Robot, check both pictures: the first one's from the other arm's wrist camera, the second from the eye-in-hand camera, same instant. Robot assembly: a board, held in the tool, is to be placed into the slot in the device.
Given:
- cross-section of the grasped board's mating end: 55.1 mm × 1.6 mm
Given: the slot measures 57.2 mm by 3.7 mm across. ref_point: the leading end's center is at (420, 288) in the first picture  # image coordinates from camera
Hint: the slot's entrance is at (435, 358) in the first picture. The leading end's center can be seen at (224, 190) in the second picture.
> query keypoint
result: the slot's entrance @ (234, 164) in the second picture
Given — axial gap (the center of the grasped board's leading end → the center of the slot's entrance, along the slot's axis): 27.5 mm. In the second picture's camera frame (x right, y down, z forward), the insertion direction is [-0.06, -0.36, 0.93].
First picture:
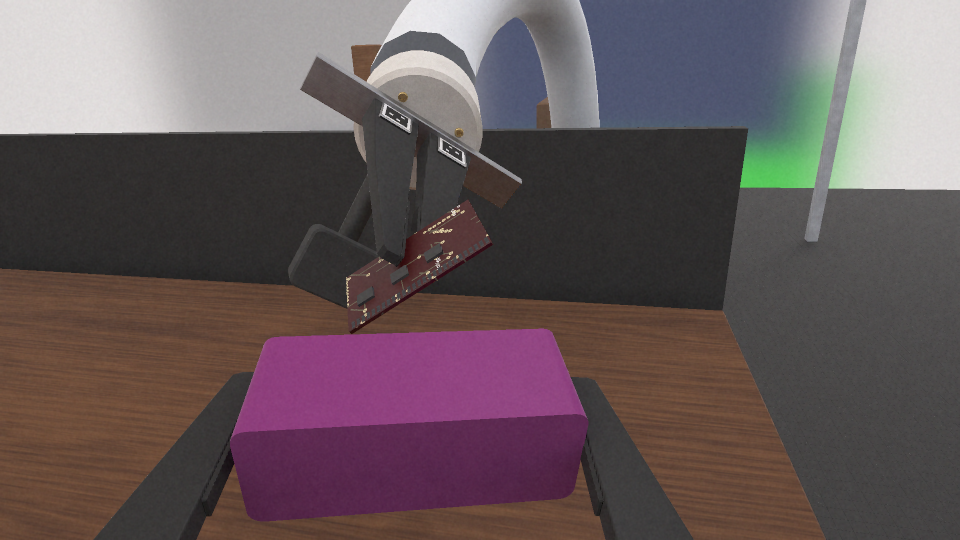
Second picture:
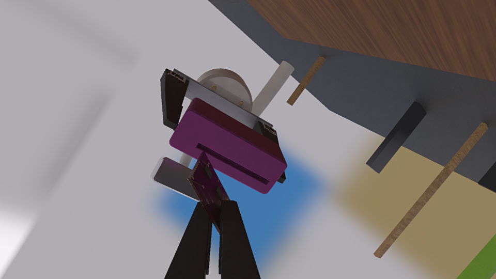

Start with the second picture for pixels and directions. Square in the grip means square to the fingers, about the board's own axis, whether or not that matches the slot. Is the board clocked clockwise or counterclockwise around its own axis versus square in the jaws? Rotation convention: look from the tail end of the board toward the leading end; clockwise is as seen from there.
Counterclockwise
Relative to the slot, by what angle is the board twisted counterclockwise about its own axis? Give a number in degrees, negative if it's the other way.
-33
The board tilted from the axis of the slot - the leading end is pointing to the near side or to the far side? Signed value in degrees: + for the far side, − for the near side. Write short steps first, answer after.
If it were straight, the board would be seen about 32° from end-on
It's seen about 29° from end-on
Its tail end leans 32 - 29 = 3° to the near side, so its leading end points to the far side
Answer: 3
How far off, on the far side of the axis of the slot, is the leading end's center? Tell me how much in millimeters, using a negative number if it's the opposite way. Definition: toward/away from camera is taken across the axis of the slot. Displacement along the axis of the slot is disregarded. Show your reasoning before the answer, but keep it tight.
The second picture: leading end at (224, 190), slot at (234, 164)
The first picture: leading end at (420, 288), slot at (435, 358)
Let g be the gap along the axis, d the offset away from the second picture's camera, and s the offset to the right in the second picture
s ≈ -6.3 mm
In the second picture it looks 15.4 mm out along the axis: 0.45 g + 0.89 d + 0.03 s = 15.4
In the first picture it looks 22.6 mm out along the axis: 0.64 g + 0.63 d - 0.45 s = 22.6
Solving: g = 27.2 mm, d = 3.8 mm
Answer: 3.8
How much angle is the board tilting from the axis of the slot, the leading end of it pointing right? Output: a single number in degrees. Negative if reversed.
5
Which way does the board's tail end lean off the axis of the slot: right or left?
Left
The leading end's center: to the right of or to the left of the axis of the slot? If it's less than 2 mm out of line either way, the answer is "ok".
Left
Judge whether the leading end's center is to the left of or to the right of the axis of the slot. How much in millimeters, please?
6.3 mm left
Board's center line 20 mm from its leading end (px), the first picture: (412, 259)
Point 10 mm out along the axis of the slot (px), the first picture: (433, 337)
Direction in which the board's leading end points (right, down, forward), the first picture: [0.23, 0.50, -0.84]
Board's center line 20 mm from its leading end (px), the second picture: (219, 208)
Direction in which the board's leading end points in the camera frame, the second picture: [0.03, -0.31, 0.95]
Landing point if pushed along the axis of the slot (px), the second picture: (224, 169)
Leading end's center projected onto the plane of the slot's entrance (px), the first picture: (423, 341)
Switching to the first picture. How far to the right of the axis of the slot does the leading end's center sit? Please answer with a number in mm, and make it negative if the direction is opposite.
-3.1
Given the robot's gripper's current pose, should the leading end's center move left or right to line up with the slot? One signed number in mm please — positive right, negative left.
3.1
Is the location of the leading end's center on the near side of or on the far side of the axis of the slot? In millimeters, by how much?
6.6 mm to the near side
